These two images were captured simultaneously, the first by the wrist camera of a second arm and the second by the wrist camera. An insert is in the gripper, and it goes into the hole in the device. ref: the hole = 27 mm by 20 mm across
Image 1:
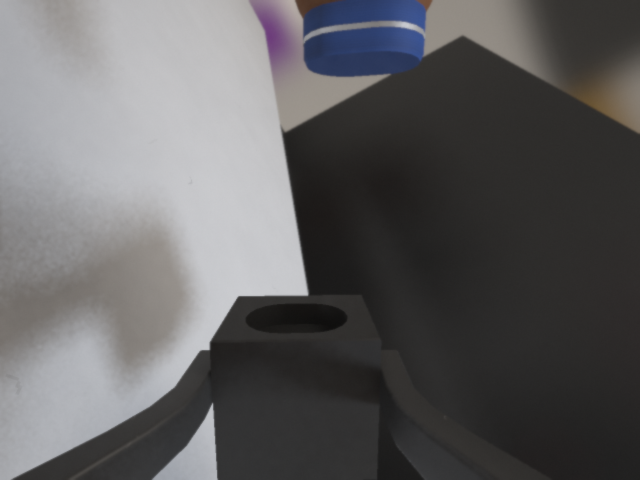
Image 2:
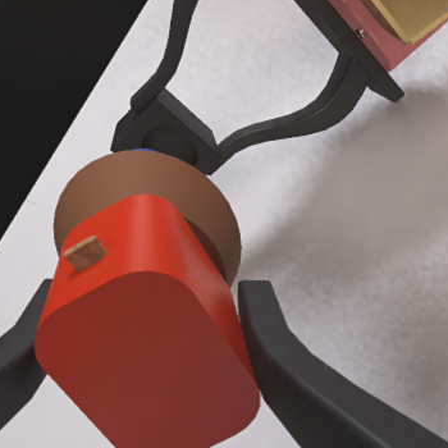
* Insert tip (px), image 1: (361, 65)
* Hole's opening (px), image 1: (296, 316)
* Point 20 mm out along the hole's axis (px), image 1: (296, 242)
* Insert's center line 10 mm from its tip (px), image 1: (363, 16)
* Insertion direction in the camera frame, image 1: [0.00, 0.98, 0.17]
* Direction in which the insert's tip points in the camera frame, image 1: [0.00, 0.98, 0.21]
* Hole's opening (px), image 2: (170, 151)
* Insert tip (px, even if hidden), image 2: (148, 186)
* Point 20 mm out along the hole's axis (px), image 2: (171, 169)
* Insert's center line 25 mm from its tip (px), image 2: (149, 228)
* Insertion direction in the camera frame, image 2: [-0.05, -0.35, 0.93]
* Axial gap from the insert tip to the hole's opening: 61 mm
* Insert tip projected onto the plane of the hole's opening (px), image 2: (150, 122)
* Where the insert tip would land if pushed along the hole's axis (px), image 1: (356, 322)
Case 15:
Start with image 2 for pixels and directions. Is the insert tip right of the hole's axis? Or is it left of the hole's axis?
Left
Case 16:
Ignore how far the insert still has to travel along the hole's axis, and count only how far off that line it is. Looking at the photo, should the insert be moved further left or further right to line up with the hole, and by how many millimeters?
Further right, 8 mm
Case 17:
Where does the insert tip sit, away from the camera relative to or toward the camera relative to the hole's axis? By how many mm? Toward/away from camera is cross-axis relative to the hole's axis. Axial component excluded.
14 mm toward
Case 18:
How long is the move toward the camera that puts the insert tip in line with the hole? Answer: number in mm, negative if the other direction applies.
-14
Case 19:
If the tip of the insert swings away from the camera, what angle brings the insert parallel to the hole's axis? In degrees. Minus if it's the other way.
-1
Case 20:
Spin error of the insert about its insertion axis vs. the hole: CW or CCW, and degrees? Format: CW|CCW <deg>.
CW 17
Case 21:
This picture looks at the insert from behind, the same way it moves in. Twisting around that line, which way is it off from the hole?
Clockwise.
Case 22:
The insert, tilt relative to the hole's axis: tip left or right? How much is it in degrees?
1 degree left
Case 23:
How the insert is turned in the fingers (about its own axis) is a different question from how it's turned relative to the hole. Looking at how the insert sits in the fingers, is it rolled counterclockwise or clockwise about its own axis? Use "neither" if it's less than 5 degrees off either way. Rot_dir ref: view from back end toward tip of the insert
Counterclockwise
